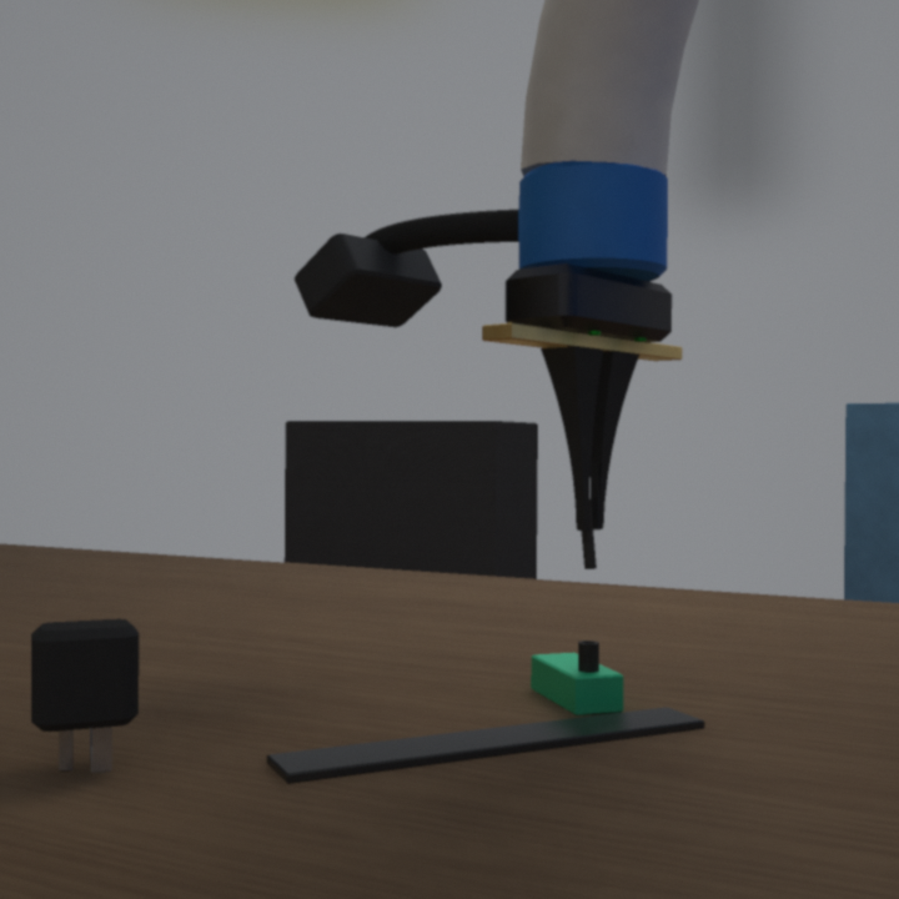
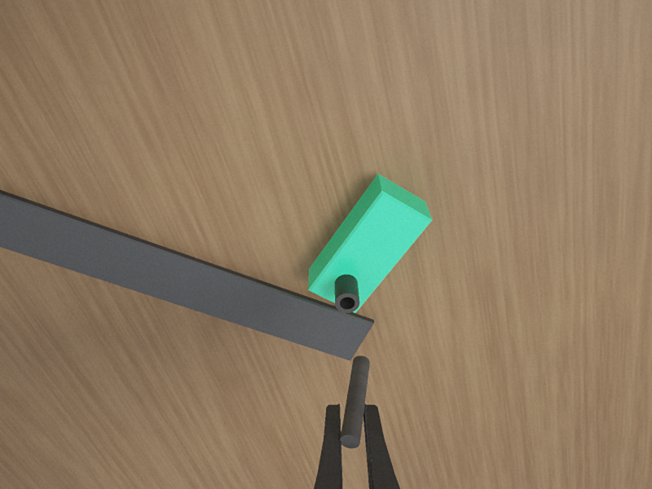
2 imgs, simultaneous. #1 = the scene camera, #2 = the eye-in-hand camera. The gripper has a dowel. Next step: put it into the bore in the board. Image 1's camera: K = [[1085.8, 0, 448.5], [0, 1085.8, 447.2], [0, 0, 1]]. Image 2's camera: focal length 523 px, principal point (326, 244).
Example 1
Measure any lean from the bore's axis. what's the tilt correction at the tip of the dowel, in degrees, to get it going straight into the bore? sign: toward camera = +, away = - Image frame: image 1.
+8°
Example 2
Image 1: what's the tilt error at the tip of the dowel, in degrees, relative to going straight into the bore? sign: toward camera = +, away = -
-8°
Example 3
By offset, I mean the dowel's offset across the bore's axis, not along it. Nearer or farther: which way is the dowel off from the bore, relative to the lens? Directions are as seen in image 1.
Farther
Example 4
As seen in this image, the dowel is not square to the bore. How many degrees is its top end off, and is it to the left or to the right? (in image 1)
5 degrees, to the left
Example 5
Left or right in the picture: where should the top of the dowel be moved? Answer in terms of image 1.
Right
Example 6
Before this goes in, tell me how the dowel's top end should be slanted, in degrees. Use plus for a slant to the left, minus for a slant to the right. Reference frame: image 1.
-5°
